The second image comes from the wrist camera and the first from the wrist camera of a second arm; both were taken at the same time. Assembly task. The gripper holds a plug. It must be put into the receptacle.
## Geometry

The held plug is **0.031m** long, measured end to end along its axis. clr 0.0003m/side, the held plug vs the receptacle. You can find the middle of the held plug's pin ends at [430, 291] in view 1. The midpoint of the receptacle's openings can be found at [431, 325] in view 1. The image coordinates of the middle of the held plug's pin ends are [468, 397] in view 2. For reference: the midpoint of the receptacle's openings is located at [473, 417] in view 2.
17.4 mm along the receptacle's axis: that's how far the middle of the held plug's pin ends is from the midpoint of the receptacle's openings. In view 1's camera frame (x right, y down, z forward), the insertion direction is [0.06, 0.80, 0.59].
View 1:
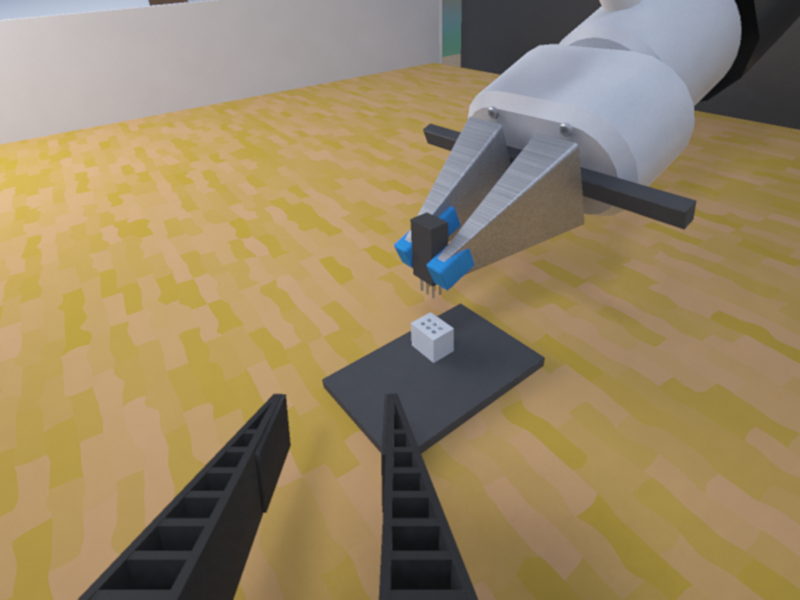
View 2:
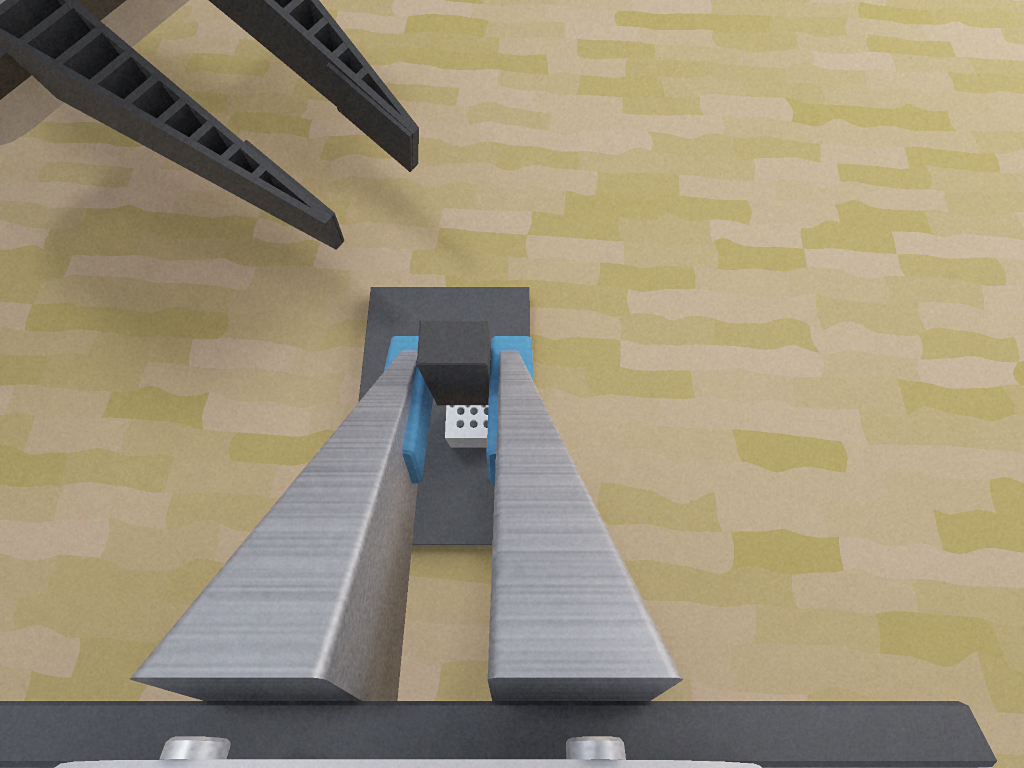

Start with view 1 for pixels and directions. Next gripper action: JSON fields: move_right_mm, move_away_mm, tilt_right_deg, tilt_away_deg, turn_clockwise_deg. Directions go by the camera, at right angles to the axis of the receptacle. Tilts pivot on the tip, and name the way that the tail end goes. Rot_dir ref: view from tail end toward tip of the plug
{"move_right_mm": 0.1, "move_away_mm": 0.1, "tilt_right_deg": 0, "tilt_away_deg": 0, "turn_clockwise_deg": 0}
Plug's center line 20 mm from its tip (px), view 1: [429, 247]
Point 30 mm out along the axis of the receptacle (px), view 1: [430, 264]
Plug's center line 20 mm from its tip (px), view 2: [459, 366]
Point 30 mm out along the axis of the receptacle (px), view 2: [462, 379]
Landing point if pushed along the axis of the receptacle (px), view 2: [473, 416]
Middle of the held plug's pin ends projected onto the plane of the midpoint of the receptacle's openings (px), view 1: [431, 325]
